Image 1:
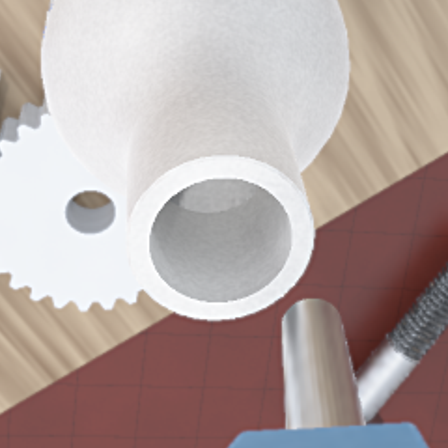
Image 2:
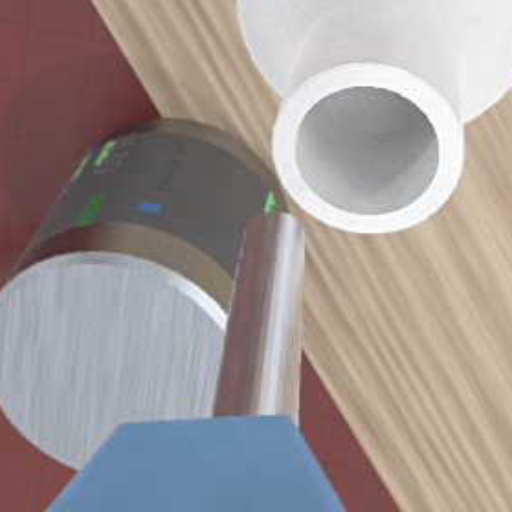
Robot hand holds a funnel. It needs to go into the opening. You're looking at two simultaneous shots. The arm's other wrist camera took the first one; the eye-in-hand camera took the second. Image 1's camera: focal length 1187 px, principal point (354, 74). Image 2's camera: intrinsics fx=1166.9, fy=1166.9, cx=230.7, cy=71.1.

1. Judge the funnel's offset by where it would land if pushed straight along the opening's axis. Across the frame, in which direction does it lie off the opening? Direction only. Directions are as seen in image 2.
left

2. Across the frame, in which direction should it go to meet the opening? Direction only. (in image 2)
right

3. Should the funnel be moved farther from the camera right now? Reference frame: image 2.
No

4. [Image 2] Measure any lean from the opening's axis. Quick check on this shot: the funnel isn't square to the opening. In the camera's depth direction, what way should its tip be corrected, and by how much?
Away from the camera, 4.0°

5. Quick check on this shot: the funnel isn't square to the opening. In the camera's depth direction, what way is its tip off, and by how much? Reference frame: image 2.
Toward the camera, 4.0°

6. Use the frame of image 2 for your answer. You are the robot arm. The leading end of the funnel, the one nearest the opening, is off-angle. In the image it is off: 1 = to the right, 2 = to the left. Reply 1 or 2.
2

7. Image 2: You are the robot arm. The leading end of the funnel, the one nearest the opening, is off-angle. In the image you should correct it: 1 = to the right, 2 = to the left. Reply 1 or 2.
1

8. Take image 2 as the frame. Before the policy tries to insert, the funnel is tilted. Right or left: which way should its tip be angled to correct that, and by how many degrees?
Right, 4.3 degrees
